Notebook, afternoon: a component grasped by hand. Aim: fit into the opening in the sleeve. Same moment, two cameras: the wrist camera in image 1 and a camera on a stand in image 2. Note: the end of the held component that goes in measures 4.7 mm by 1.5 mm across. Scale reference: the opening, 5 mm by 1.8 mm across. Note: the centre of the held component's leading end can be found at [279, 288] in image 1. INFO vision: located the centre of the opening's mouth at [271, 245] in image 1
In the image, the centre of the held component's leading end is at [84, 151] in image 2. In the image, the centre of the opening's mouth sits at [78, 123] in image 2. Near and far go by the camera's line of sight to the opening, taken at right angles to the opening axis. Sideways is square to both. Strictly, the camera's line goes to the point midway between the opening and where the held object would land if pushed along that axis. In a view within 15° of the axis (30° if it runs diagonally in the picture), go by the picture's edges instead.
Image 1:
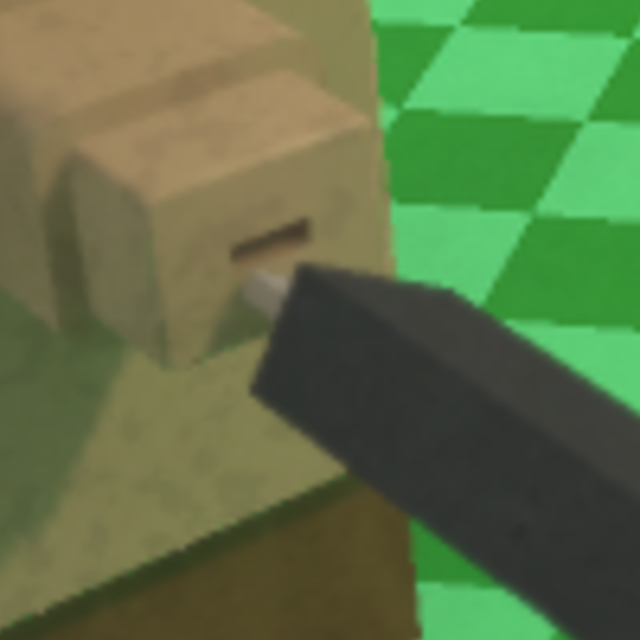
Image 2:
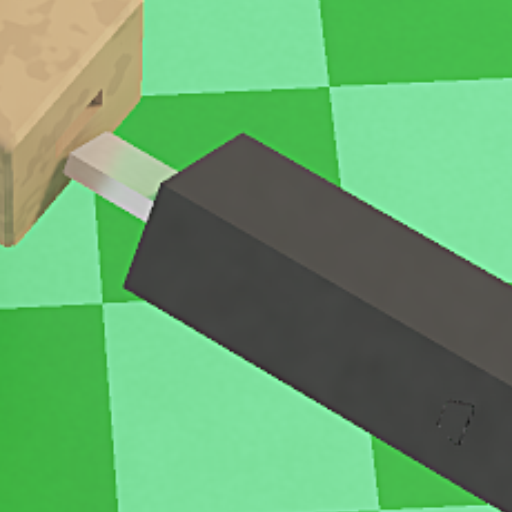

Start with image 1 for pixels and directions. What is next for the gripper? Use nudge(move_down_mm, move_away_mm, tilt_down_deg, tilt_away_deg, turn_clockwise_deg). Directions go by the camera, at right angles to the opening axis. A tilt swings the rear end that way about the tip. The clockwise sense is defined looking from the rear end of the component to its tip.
nudge(-1.7, -1.9, 0, 0, -30)
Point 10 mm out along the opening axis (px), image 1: [370, 314]
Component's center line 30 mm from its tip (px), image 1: [602, 517]
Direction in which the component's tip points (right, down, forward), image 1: [-0.68, -0.34, 0.65]
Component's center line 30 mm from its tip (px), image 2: [498, 391]
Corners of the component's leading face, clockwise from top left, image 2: [69, 152], [106, 130], [99, 150], [61, 173]
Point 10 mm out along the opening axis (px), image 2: [214, 201]
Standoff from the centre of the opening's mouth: 0.5 mm
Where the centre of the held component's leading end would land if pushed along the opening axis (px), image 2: [78, 148]
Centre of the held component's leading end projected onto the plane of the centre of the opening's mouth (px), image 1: [275, 284]
